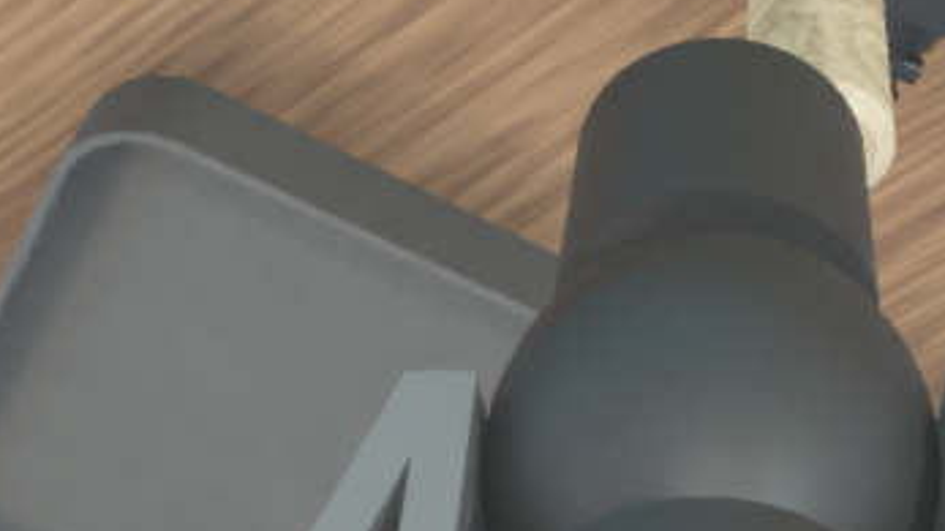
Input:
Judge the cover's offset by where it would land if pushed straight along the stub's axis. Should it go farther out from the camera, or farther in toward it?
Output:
Farther out from the camera, 0.8 mm.
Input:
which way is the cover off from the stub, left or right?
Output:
left
